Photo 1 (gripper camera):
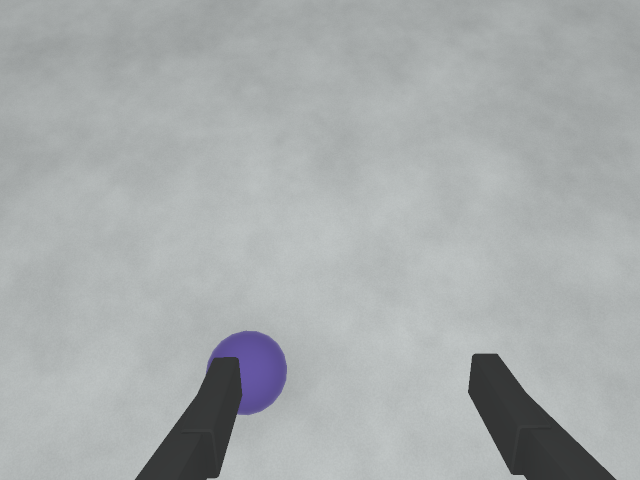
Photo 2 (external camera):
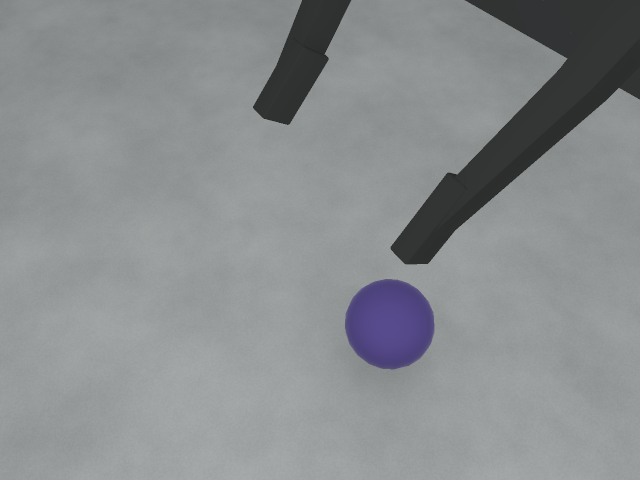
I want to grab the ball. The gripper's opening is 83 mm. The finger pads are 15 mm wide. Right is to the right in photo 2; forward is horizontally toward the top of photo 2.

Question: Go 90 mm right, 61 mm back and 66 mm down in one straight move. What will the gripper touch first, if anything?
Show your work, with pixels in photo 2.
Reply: Path of the gripper's tip: [333, 179] to [538, 387]
Height above the table: 63 mm to -3 mm
After 111 mm, a finger hits the table at [612, 452].
Answer: The table
